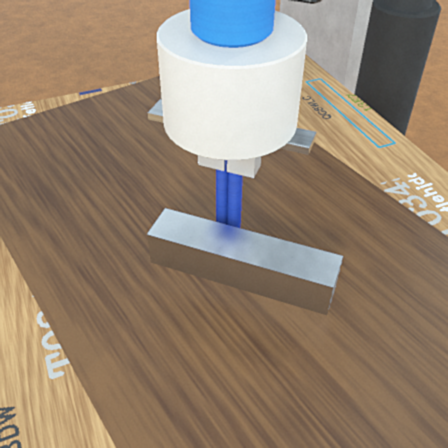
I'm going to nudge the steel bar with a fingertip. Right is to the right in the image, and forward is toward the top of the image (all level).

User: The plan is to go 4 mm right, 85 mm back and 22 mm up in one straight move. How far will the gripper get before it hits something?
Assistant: About 15 mm
